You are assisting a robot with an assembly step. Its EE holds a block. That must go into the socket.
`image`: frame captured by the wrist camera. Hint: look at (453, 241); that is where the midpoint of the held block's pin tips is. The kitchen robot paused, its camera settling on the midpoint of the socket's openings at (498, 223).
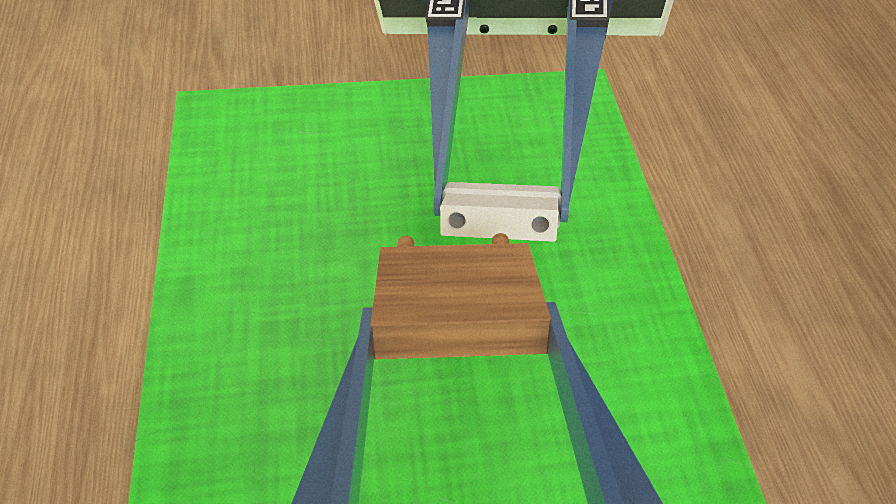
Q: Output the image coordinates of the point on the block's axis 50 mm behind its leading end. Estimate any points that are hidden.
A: (461, 338)

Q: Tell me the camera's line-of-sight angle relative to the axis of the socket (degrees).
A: 23°

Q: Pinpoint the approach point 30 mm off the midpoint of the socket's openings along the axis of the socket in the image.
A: (491, 258)

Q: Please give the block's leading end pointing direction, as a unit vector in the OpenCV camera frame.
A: [-0.03, -0.51, 0.86]

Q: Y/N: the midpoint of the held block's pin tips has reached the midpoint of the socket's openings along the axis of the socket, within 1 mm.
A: no

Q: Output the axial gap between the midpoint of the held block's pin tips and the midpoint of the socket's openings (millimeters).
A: 27.3 mm

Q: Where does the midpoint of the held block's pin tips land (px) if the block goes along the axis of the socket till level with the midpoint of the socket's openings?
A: (463, 211)

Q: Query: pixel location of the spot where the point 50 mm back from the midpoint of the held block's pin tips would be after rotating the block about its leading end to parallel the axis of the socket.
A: (425, 321)

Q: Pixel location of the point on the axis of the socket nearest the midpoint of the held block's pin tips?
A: (492, 254)

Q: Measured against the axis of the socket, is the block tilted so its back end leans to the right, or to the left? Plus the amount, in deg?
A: right, 11°

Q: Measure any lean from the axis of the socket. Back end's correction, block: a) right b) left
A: b

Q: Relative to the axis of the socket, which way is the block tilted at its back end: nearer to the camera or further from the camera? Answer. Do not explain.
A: further

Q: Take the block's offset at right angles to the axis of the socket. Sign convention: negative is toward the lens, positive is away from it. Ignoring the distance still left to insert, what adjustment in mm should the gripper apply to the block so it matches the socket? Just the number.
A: 1.1

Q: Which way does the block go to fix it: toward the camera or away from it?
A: Away from the camera, 1.1 mm.

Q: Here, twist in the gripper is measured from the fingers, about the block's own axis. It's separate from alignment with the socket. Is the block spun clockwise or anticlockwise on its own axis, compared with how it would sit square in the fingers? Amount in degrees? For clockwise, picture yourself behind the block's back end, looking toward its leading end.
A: 0°

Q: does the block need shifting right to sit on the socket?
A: yes
